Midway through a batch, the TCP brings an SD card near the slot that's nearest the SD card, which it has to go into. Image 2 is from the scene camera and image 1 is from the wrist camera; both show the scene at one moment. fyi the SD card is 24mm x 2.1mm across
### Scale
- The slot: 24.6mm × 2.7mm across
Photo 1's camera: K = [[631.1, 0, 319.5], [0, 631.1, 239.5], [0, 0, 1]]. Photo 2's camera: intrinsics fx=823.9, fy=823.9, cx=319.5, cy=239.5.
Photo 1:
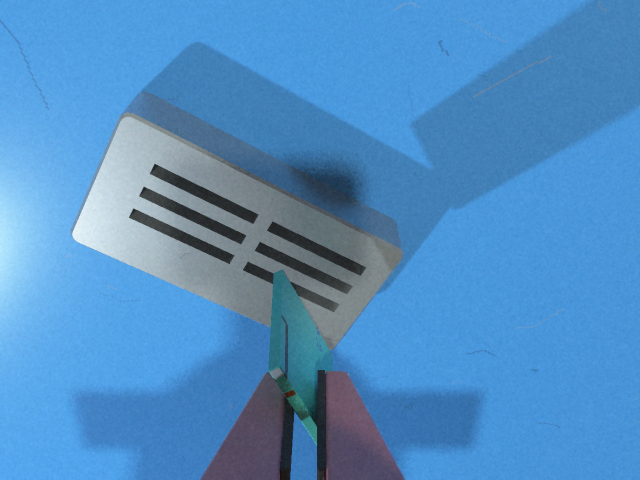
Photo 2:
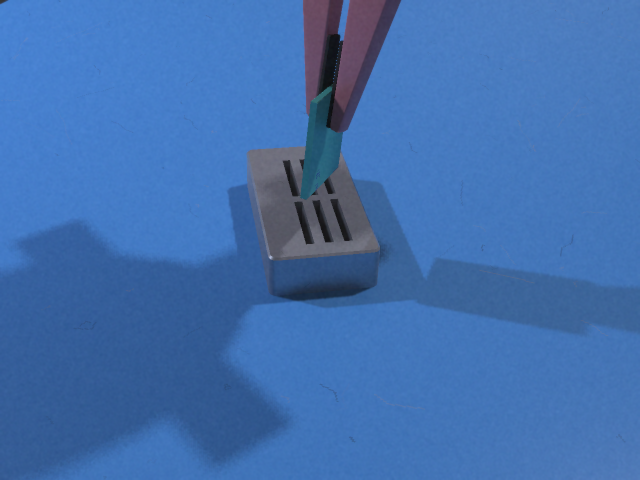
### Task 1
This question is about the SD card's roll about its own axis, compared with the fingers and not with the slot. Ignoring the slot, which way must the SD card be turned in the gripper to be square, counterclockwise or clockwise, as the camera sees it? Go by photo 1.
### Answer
It must be turned clockwise in the gripper.
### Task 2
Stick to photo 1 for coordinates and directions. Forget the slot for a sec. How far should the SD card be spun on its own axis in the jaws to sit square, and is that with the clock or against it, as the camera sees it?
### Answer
25 degrees with the clock
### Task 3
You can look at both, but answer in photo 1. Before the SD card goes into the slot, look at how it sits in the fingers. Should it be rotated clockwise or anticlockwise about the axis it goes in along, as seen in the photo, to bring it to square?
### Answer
It should be rotated clockwise.
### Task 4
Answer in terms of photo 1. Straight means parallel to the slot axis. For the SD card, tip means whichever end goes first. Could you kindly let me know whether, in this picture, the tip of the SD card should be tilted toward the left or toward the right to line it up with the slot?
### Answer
The tip should be tilted toward the right.
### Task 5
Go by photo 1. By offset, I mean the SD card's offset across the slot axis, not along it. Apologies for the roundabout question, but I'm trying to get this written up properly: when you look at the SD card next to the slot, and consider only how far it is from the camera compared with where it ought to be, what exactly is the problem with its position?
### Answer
It's too far from the camera
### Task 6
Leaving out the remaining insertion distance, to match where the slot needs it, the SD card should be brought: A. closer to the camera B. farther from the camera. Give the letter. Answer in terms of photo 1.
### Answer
A
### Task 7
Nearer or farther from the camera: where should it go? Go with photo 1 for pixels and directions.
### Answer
nearer
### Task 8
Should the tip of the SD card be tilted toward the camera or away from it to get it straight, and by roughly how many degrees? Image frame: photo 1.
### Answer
Toward the camera, 4°
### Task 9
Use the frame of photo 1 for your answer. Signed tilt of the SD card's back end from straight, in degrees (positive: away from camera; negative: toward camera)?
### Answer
-4°
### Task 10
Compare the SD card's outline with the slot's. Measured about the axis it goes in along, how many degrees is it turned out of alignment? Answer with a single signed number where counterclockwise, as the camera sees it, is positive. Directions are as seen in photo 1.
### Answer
-35 degrees
